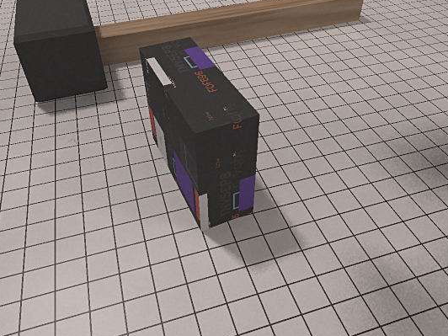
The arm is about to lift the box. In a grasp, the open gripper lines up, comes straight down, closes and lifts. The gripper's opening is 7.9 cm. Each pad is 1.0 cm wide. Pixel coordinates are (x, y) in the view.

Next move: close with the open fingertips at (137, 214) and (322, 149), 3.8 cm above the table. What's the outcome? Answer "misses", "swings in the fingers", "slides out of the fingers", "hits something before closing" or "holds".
misses
